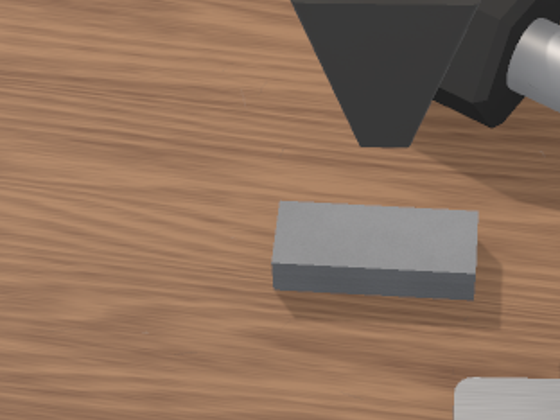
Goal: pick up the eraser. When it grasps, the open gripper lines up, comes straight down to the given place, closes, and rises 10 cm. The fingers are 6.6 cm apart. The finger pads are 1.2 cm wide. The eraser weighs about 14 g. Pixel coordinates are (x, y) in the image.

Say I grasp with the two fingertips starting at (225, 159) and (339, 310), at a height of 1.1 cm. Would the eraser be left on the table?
Yes
